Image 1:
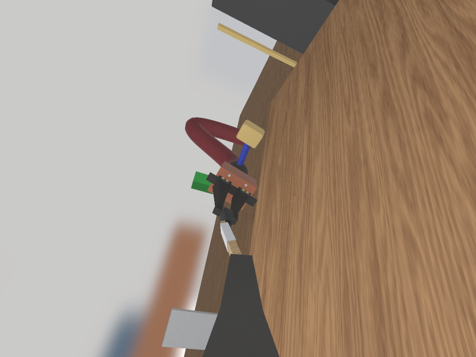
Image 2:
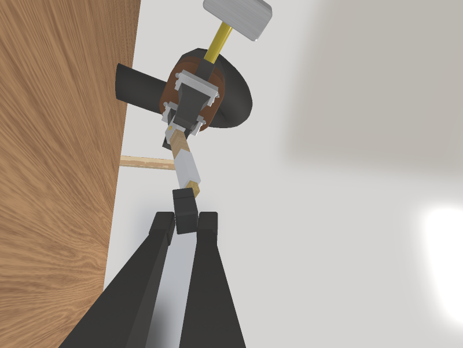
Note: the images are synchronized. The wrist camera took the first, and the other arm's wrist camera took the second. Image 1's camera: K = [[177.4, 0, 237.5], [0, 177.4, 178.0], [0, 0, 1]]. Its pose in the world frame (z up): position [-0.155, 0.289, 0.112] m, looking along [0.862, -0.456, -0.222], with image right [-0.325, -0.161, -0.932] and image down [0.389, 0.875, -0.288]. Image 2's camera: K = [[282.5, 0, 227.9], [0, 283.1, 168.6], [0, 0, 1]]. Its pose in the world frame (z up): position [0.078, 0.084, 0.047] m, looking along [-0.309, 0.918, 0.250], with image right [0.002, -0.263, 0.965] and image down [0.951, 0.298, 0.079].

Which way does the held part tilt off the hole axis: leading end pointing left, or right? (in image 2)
right
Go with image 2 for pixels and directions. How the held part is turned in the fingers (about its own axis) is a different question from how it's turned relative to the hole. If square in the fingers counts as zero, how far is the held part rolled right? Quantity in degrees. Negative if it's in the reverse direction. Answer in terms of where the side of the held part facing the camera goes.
6
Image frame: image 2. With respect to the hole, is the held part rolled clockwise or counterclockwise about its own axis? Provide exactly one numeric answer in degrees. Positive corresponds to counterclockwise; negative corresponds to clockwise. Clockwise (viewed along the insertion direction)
32
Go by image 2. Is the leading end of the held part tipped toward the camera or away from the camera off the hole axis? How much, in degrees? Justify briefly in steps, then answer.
Leading end at [193, 194]
50 mm back along its center line: [180, 149]
If it were straight, that would be at [185, 158]
The difference has a component of 10.3 px toward the camera
At about 1.25 px/mm, that's 10.3 / 1.25 = 8.2 mm
Its back end leans asin(8.2 / 50) = 9° that way, so its leading end points away from the camera
Answer: 9° away
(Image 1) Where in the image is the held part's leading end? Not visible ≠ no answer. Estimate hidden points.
[222, 223]
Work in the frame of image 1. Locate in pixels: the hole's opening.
[227, 223]
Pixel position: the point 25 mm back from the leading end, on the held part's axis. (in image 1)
[227, 236]
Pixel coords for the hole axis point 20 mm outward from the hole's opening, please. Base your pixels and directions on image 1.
[229, 235]
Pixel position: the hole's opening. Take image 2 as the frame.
[183, 198]
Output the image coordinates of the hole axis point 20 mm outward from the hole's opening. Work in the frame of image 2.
[180, 181]
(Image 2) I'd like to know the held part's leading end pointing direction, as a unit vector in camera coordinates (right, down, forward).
[0.28, 0.58, -0.76]
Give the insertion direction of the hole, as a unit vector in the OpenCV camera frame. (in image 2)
[0.23, 0.45, -0.86]
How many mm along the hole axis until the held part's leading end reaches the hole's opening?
2.8 mm
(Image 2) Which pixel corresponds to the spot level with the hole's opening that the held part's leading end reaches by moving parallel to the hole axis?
[193, 197]
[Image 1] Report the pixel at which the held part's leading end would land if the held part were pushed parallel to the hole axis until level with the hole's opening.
[222, 222]
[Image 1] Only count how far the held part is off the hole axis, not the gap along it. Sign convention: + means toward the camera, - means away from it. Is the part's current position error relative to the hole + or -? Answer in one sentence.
The error is +.
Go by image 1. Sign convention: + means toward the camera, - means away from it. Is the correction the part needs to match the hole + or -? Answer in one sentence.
The correction is -.
